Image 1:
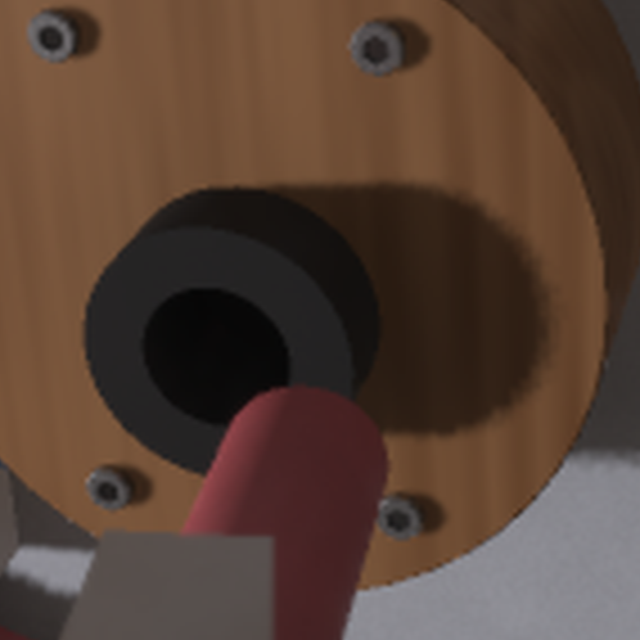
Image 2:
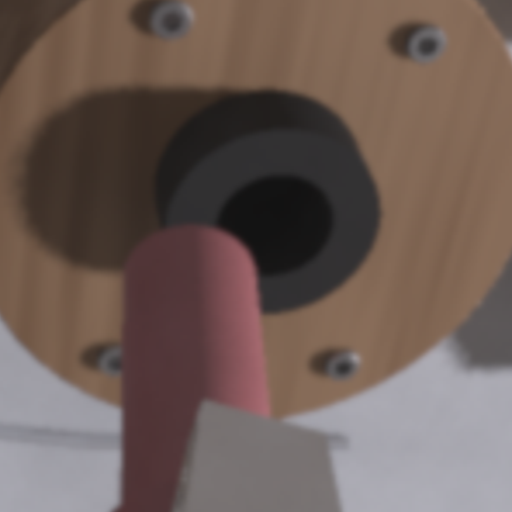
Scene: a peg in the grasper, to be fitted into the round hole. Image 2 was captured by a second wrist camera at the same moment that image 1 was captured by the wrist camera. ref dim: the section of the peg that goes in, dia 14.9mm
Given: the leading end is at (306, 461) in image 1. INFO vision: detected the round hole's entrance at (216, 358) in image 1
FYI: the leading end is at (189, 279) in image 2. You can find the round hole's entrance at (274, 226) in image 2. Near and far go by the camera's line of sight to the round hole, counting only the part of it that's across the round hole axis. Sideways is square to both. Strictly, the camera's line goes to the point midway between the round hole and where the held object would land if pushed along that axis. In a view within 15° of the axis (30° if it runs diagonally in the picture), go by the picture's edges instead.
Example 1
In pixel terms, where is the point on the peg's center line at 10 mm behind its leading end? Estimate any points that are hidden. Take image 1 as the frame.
(285, 516)
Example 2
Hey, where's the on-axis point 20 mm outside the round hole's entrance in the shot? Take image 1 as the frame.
(143, 460)
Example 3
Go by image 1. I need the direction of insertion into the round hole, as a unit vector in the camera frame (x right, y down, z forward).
[0.26, -0.45, 0.86]
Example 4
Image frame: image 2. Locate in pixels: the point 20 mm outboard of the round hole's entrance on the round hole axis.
(309, 321)
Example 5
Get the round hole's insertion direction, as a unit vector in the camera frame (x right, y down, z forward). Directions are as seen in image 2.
[-0.24, -0.56, 0.79]
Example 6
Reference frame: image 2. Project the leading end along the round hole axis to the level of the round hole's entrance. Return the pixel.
(170, 209)
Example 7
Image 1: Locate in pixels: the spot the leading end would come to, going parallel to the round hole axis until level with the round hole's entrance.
(350, 383)
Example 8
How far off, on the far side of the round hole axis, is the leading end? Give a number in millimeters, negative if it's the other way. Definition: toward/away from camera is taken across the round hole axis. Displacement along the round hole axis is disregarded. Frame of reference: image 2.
-7.0
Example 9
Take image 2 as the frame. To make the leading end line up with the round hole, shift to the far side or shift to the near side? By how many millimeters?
7.0 mm to the far side
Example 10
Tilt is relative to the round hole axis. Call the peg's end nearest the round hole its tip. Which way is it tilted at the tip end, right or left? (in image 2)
right
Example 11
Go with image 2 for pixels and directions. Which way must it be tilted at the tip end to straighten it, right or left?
left
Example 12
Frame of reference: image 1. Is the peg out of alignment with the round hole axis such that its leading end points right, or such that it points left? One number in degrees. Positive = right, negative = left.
-4.2
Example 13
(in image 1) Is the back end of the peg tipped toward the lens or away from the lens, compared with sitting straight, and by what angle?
Toward the lens, 5.7°
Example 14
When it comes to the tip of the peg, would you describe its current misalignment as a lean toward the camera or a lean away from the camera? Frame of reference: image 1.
Away
